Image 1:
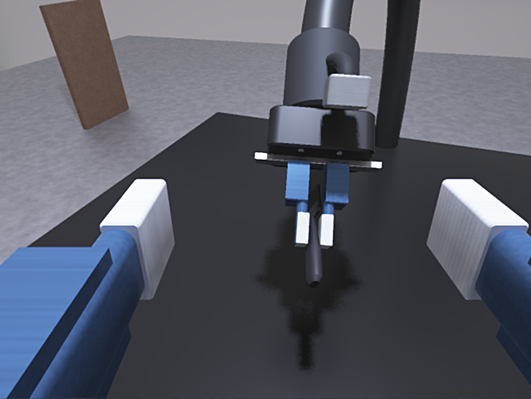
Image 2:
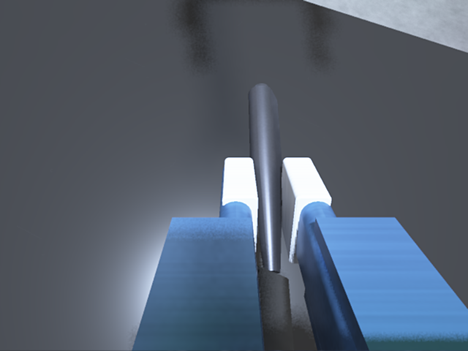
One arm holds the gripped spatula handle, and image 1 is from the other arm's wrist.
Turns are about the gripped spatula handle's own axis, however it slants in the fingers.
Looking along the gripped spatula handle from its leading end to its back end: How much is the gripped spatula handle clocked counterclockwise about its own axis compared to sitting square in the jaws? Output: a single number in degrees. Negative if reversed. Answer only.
-25
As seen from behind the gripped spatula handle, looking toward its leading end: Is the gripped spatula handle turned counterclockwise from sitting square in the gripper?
Yes
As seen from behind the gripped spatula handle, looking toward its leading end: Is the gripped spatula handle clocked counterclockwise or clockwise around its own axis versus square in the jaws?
Counterclockwise
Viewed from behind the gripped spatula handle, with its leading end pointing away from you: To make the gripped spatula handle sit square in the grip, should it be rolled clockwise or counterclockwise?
Clockwise
